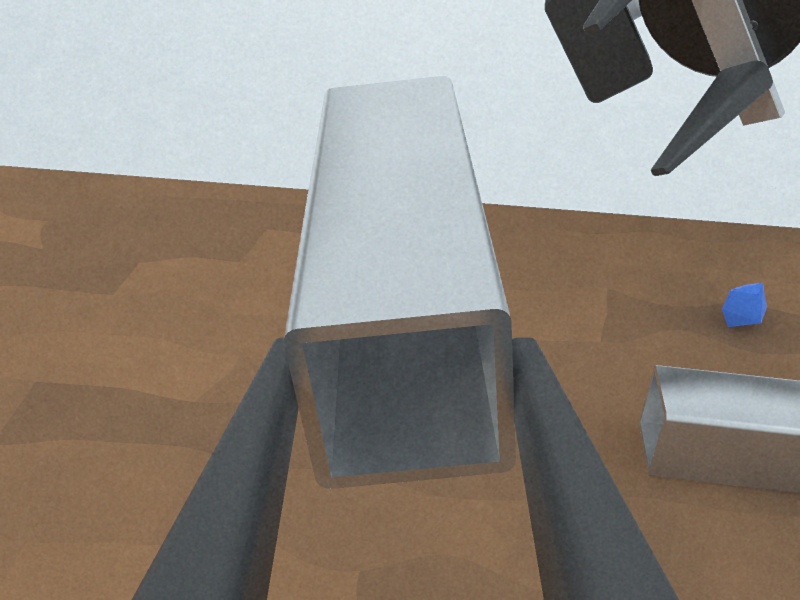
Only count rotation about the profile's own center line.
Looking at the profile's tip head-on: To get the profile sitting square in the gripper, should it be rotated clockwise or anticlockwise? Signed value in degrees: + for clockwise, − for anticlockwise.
-6
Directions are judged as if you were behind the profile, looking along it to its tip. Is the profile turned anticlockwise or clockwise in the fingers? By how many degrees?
Anticlockwise, 6°
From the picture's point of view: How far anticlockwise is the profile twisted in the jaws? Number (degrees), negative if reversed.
6
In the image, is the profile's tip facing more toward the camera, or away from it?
Away
